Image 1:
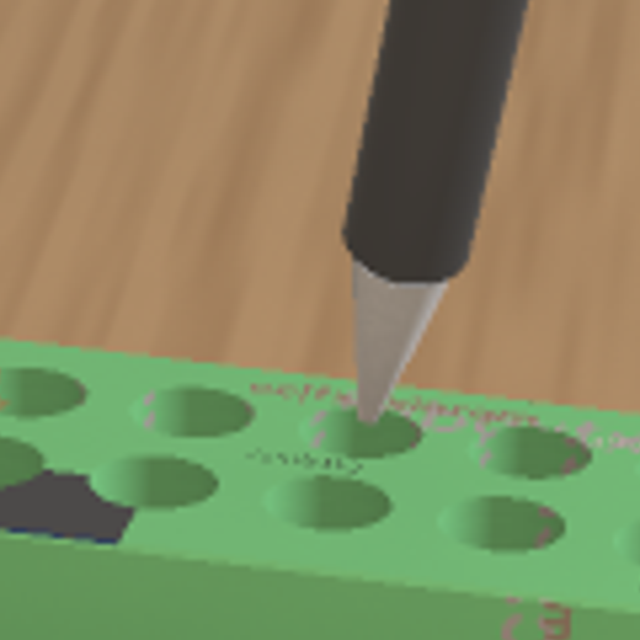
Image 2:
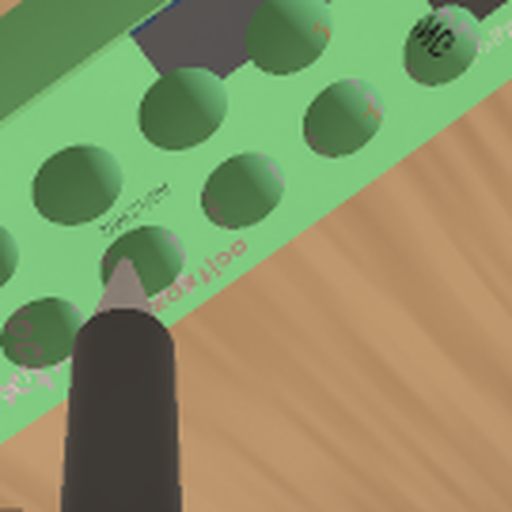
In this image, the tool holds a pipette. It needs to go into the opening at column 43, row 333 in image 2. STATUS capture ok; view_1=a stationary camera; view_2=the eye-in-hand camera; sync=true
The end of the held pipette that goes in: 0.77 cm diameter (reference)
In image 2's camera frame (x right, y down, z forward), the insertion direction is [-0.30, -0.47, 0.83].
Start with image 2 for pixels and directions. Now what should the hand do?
Tilt the pipette's tail end 14 degrees to the right and 13 degrees away from the viewer, pivoting on its leading end. Shift the pipette 10.7 mm to the left and 6.1 mm away from the viewer. Then slide it straight in.
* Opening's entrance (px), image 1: (529, 452)
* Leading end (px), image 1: (368, 416)
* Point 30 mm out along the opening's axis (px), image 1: (549, 69)
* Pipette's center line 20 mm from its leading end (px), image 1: (413, 208)
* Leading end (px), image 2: (124, 264)
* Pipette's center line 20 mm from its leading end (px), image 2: (123, 369)
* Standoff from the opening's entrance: 3.0 mm
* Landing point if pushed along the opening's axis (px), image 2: (116, 248)
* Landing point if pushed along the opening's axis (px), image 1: (367, 453)
